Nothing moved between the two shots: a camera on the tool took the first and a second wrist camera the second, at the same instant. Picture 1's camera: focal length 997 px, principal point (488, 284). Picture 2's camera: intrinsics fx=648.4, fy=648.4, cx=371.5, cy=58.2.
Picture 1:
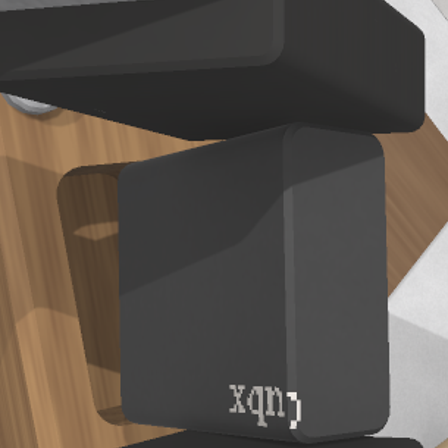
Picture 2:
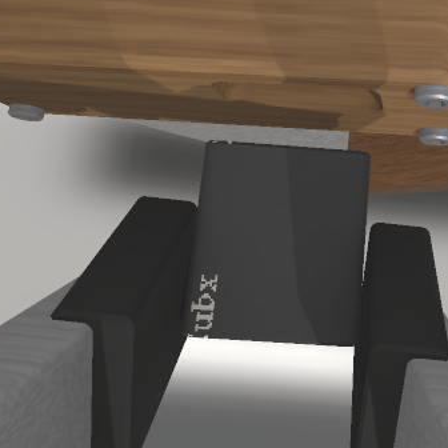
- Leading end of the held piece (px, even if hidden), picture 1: (166, 293)
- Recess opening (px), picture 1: (135, 291)
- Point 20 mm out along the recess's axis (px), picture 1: (213, 289)
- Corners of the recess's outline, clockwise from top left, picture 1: (51, 168), (169, 158), (210, 403), (99, 432)
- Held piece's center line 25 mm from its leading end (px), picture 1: (311, 283)
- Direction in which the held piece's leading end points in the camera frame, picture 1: [-0.73, 0.04, 0.68]
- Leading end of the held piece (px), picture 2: (290, 148)
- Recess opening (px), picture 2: (298, 97)
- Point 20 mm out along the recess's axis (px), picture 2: (283, 215)
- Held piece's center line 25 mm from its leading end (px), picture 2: (274, 307)
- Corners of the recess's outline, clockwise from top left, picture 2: (205, 80), (378, 89), (384, 112), (229, 104)
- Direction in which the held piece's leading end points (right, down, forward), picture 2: [0.07, -0.97, 0.24]
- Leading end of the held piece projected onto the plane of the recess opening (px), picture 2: (297, 96)
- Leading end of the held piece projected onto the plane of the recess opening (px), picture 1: (133, 293)
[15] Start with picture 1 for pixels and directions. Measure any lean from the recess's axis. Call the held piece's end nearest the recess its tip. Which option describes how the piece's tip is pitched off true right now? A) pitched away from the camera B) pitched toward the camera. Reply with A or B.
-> B
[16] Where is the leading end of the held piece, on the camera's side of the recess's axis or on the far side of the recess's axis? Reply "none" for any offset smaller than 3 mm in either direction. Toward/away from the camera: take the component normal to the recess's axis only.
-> none
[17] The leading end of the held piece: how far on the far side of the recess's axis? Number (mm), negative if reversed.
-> -0.1
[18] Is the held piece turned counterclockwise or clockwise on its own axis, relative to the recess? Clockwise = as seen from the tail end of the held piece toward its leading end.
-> Clockwise
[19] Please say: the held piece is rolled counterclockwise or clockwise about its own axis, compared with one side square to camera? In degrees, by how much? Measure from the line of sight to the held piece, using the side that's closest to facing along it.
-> Clockwise, 3.2°
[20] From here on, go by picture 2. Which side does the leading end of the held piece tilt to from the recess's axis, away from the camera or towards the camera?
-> Towards
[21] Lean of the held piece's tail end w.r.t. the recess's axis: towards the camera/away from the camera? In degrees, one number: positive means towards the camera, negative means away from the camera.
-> -6.5
